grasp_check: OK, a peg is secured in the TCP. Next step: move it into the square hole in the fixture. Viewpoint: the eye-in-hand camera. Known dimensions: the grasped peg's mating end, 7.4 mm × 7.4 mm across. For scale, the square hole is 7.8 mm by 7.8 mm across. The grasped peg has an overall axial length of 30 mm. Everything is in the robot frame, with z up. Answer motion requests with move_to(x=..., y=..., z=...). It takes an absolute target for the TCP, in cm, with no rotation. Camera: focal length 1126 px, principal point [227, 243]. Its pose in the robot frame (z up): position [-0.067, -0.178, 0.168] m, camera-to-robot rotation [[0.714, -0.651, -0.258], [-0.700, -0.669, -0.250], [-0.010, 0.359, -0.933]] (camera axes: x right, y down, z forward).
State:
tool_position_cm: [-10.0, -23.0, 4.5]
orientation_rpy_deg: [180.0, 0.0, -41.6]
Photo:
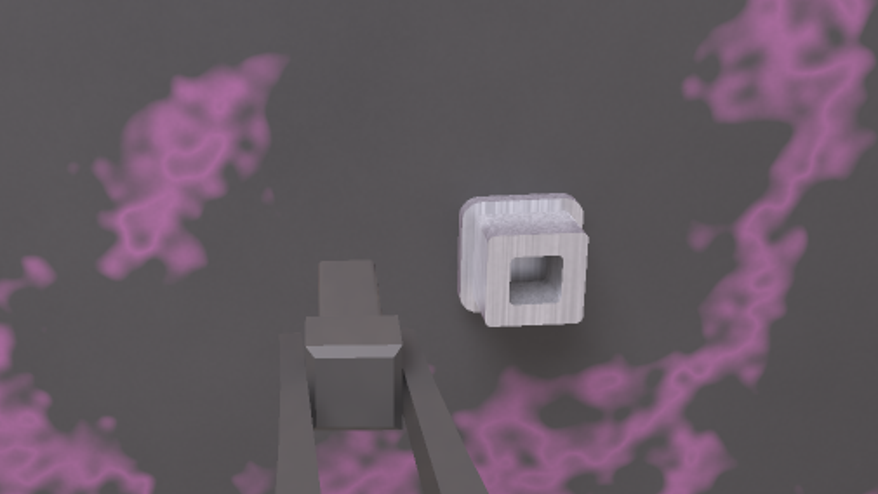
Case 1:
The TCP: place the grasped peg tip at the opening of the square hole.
move_to(x=-8.3, y=-25.6, z=2.7)
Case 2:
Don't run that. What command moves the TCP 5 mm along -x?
move_to(x=-10.5, y=-23.0, z=4.5)
